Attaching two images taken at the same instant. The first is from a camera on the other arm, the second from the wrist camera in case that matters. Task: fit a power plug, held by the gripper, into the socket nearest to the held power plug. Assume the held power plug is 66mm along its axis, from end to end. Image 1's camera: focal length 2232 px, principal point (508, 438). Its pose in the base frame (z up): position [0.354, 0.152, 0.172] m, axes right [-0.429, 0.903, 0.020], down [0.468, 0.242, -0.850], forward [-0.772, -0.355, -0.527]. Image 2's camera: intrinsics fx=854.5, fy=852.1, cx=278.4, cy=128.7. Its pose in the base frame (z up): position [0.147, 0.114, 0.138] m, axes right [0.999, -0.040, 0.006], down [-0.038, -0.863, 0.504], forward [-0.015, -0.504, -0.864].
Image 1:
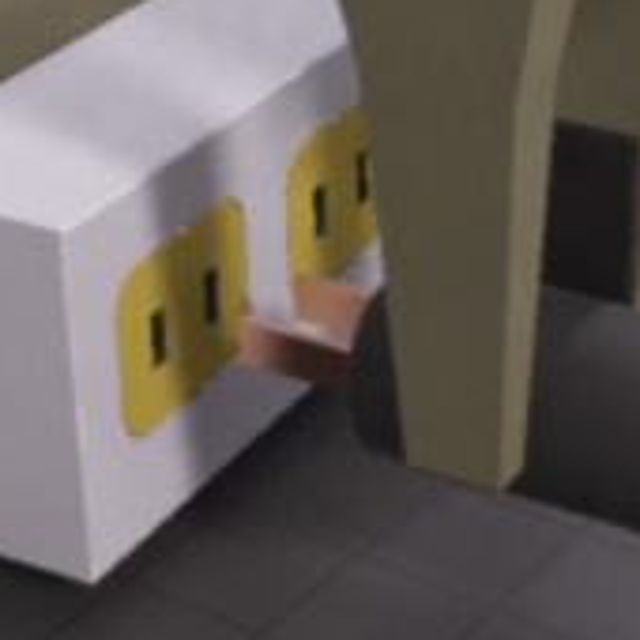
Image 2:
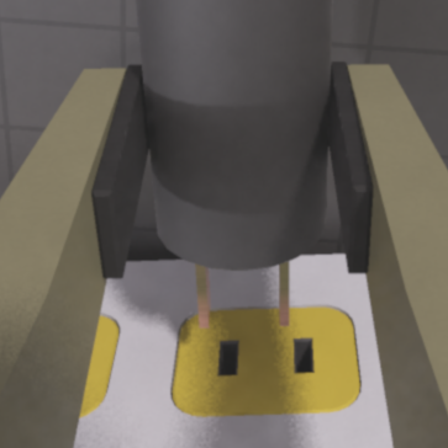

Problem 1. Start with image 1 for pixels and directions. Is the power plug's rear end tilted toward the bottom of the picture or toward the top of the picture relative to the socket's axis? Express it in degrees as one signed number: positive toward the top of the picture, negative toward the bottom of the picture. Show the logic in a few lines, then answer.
Leading end at (268, 316)
50 mm back along its center line: (621, 416)
If it were straight, that would be at (627, 408)
The difference has a component of 8.8 px toward the bottom of the picture
At about 8.33 px/mm, that's 8.8 / 8.33 = 1.1 mm
Its rear end leans asin(1.1 / 50) = 1° that way, so its leading end points toward the top of the picture
So: -1

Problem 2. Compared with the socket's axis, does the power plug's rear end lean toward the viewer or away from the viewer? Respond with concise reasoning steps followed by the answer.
If it were straight, the power plug would be seen about 62° from end-on
It's seen about 61° from end-on
Its rear end leans 62 - 61 = 1° toward the viewer, so its leading end points away from the viewer
So: toward

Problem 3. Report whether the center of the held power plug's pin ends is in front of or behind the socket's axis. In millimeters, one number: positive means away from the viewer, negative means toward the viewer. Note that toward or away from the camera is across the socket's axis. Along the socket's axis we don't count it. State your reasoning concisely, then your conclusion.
Image 1: leading end at (268, 316), socket at (185, 317)
Image 2: leading end at (244, 315), socket at (266, 356)
Let g be the gap along the axis, d the offset away from image 1's camera, and s the offset downward in image 1
s ≈ -2.8 mm
In image 1 it looks 10.1 mm out along the axis: 0.87 g + 0.49 d = 10.1
In image 2 it looks -3.0 mm across the axis (right is positive): -0.81 d + 0.59 s = -3.0
Solving: g = 10.7 mm, d = 1.7 mm
So: 1.7

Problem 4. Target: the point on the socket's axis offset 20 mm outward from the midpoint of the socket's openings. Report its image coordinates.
(320, 352)

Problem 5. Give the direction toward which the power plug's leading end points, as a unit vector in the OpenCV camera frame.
[-0.89, -0.26, 0.38]

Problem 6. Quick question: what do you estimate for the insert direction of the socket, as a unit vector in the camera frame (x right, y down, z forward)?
[-0.90, -0.24, 0.36]

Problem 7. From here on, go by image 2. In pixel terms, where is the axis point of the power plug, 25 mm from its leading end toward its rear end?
(240, 186)

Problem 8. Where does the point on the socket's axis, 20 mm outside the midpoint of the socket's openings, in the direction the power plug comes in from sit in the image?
(259, 264)

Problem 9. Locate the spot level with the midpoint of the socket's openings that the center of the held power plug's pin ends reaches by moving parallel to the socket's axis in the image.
(248, 363)

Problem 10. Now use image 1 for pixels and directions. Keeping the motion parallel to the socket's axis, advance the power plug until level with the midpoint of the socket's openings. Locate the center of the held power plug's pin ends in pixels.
(197, 298)
